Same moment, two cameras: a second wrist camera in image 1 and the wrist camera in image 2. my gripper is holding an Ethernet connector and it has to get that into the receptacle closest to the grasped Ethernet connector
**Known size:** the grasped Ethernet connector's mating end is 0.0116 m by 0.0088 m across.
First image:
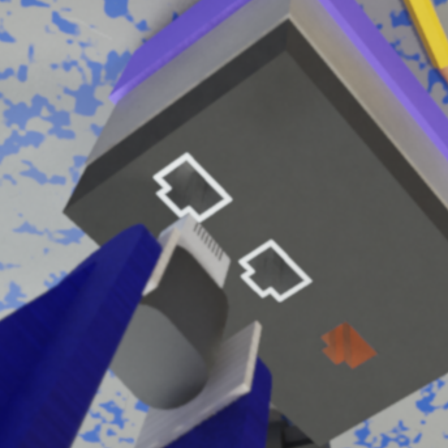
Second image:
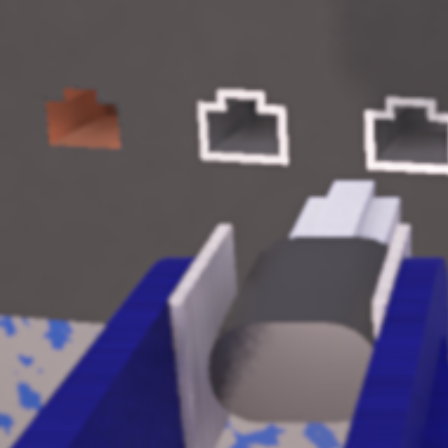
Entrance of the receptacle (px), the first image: (193, 188)
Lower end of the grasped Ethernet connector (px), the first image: (196, 245)
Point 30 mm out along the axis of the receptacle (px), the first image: (167, 286)
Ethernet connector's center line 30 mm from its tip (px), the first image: (155, 346)
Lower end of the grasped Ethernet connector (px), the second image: (356, 219)
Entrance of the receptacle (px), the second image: (411, 141)
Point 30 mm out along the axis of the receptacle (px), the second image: (338, 224)
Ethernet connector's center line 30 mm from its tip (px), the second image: (300, 358)
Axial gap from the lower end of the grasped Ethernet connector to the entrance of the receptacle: 20.5 mm
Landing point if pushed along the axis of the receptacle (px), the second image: (404, 164)
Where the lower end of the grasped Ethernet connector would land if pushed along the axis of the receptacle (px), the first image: (210, 183)
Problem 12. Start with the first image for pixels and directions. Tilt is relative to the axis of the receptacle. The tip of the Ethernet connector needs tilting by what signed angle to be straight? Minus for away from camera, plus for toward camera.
+9°
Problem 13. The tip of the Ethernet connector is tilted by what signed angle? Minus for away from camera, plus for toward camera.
-9°
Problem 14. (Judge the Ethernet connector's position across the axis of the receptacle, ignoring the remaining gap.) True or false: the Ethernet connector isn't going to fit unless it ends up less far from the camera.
False
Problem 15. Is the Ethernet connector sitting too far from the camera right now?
No
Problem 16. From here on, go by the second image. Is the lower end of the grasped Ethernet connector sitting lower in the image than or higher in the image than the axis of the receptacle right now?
Lower
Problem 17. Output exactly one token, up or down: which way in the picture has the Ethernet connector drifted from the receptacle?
down
